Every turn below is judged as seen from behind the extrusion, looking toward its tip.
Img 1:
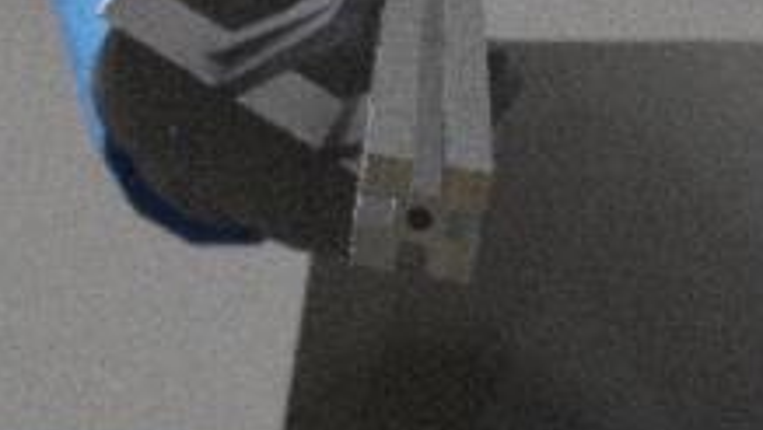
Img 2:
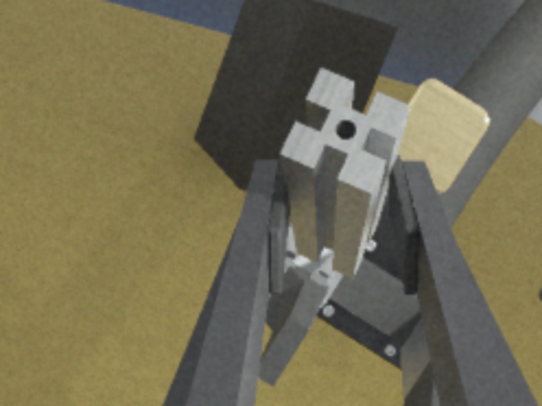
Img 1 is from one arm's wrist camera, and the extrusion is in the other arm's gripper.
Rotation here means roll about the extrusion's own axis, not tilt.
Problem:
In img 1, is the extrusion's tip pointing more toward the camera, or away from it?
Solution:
toward
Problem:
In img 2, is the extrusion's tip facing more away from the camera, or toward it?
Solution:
away
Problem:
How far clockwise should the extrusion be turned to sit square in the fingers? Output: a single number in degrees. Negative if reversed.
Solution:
-24
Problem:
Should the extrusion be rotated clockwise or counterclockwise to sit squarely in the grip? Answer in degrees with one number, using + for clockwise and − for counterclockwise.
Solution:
-24
